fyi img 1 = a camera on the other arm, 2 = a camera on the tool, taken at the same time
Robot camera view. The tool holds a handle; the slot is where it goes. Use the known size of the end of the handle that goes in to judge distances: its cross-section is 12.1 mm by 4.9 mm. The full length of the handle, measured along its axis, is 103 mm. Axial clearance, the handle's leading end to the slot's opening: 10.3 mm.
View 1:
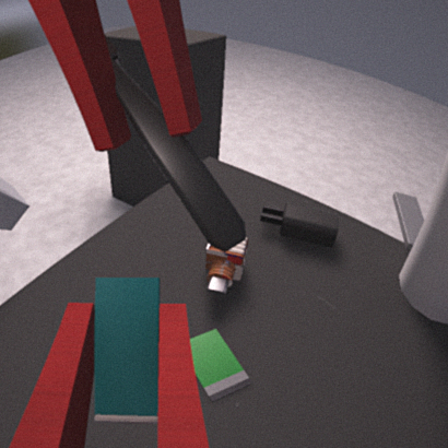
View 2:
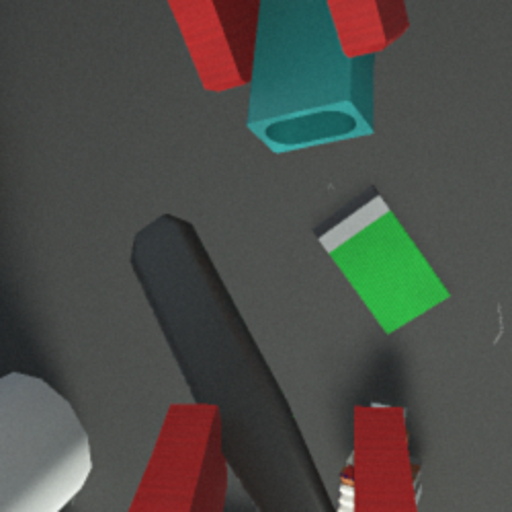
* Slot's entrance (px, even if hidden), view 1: (128, 279)
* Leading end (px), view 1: (235, 245)
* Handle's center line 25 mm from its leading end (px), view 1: (188, 175)
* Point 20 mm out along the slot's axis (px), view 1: (130, 208)
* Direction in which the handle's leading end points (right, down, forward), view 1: [0.52, 0.85, -0.11]
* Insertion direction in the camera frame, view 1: [-0.01, 1.00, -0.08]
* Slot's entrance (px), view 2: (310, 128)
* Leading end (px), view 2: (153, 227)
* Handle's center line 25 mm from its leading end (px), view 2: (212, 346)
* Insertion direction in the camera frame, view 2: [0.03, -0.98, 0.20]
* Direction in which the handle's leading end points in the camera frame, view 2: [-0.48, -0.81, 0.34]
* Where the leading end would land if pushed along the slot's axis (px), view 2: (160, 172)
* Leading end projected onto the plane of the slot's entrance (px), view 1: (235, 281)
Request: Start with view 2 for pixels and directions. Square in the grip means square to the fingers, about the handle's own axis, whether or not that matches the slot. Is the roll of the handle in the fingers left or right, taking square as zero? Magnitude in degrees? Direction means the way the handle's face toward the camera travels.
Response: 17° left
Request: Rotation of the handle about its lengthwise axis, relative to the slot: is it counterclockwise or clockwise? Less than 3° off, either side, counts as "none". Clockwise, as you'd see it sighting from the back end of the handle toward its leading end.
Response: Clockwise
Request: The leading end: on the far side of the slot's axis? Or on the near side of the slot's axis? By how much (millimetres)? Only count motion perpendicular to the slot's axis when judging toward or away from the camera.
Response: 19 mm to the far side
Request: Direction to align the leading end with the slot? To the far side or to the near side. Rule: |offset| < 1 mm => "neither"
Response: Near side
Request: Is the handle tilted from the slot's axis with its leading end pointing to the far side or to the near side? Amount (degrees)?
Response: 17° to the far side
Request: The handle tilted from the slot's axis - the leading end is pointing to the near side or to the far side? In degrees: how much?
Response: 17° to the far side
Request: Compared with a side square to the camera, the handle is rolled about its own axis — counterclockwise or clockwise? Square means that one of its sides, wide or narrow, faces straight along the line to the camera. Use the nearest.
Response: Counterclockwise
